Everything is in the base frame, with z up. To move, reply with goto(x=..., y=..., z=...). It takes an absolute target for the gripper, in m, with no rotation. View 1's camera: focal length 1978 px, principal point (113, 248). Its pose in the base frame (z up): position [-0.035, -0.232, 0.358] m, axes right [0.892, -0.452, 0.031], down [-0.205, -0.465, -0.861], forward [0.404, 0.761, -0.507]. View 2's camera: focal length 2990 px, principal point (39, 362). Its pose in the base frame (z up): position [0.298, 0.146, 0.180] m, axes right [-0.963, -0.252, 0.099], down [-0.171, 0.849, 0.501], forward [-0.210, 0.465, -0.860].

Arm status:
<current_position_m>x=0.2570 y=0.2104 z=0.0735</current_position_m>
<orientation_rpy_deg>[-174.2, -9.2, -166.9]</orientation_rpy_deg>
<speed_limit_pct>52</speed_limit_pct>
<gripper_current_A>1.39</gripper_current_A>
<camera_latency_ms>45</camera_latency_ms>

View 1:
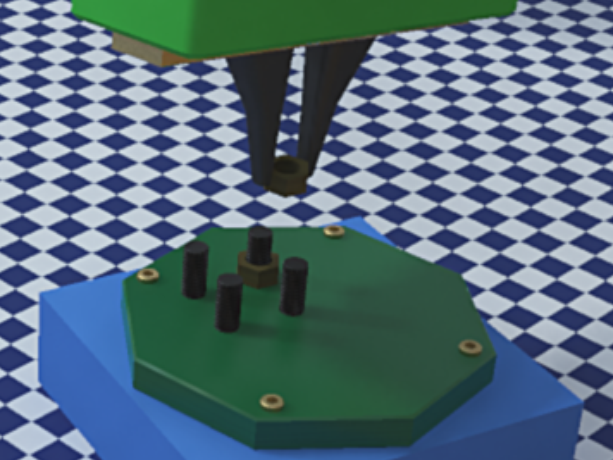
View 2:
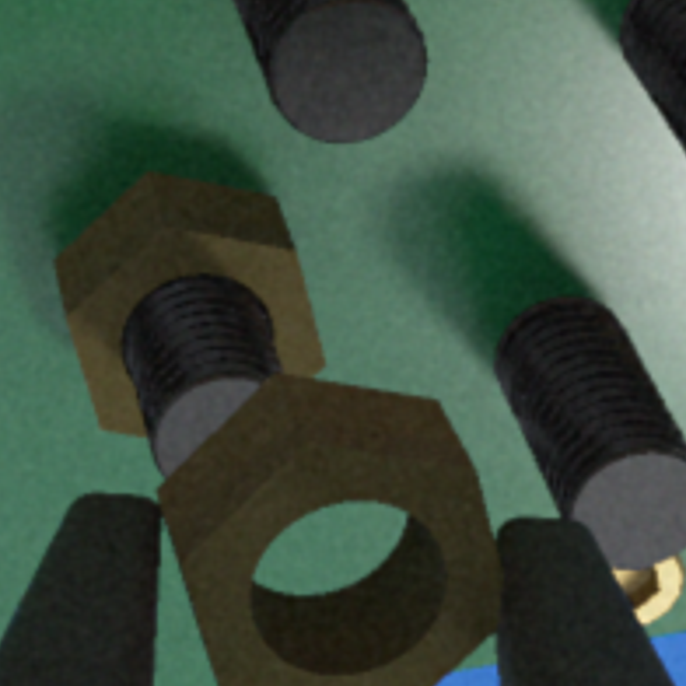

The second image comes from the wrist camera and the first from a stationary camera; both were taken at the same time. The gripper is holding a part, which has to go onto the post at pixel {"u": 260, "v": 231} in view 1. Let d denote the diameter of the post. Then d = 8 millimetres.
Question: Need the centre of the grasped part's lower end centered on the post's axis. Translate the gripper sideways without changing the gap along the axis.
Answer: goto(x=0.2553, y=0.2189, z=0.0735)

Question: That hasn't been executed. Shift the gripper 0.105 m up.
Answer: goto(x=0.2570, y=0.2104, z=0.1785)
